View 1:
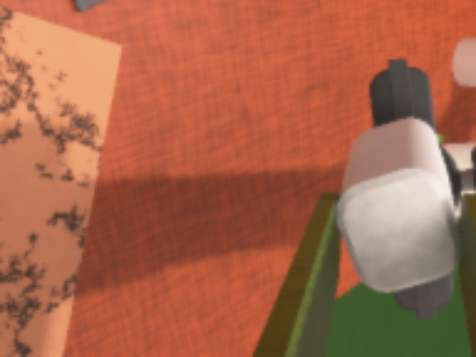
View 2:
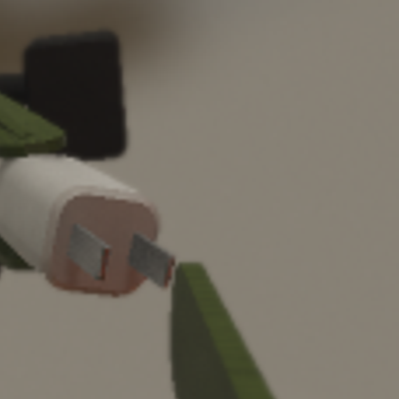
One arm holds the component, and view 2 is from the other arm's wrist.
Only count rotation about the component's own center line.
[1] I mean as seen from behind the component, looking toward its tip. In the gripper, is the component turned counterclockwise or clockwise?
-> Counterclockwise
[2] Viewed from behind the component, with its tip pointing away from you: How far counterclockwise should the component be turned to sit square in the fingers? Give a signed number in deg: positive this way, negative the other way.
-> -19
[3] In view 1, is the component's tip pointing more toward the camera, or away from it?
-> Away
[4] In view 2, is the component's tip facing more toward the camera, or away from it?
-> Toward
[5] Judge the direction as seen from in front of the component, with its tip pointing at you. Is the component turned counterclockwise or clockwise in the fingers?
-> Clockwise
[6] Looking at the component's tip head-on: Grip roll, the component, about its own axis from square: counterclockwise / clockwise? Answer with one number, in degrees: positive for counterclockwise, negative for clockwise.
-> -19
